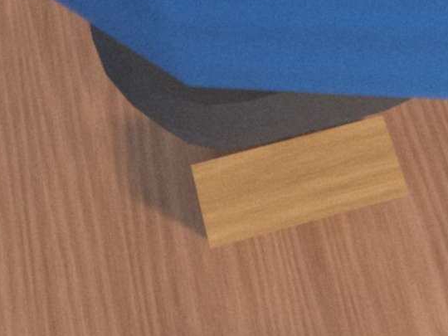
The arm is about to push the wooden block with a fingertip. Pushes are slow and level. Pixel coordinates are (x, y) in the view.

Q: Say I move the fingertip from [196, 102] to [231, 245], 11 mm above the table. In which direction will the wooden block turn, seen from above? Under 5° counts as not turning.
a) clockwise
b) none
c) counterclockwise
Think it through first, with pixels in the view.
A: In the view, it goes mostly down.
The center of mass is at [296, 180].
The push's line passes left of the center of mass.
Pushing down, left of the center of mass, turns it counterclockwise.
Answer: c
